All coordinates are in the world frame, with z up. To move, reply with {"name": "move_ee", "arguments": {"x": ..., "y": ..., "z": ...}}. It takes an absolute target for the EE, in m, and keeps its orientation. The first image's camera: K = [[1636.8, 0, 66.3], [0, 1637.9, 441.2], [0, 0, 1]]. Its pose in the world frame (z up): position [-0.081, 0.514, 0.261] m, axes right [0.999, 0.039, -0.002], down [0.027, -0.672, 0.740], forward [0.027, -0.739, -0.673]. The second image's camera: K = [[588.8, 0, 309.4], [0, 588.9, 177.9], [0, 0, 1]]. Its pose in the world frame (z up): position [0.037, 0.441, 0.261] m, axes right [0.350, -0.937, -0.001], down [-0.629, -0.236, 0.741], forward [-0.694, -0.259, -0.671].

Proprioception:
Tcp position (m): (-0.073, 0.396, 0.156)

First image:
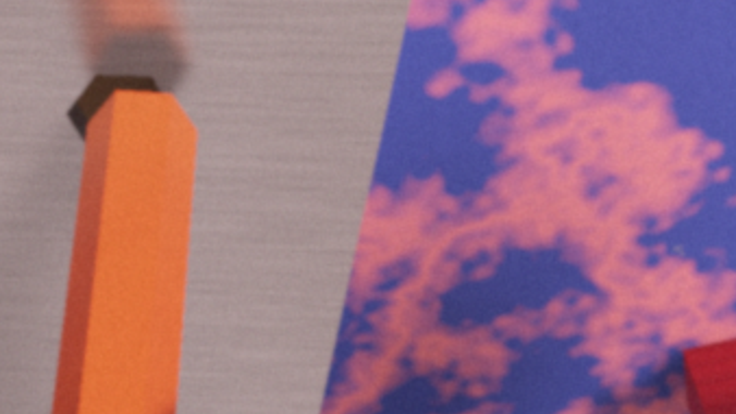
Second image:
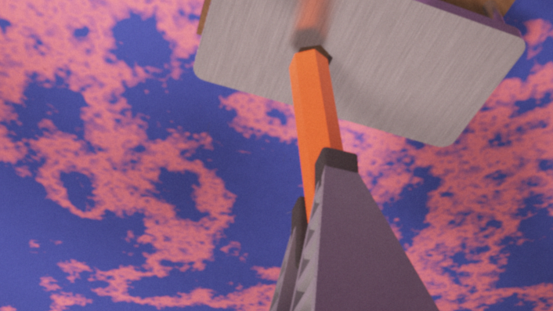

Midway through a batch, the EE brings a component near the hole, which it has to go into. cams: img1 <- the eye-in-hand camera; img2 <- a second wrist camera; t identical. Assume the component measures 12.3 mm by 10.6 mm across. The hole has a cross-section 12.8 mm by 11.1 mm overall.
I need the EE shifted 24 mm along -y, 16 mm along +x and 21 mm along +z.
{"name": "move_ee", "arguments": {"x": -0.057, "y": 0.372, "z": 0.177}}
